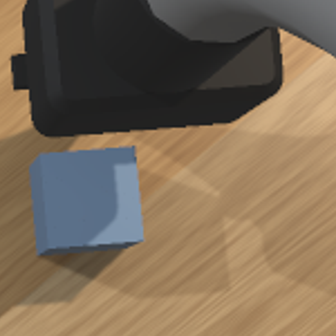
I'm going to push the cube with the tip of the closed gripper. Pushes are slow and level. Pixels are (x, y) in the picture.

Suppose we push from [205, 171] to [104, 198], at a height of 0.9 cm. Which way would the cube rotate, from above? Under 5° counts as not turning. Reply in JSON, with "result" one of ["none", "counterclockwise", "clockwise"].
{"result": "none"}
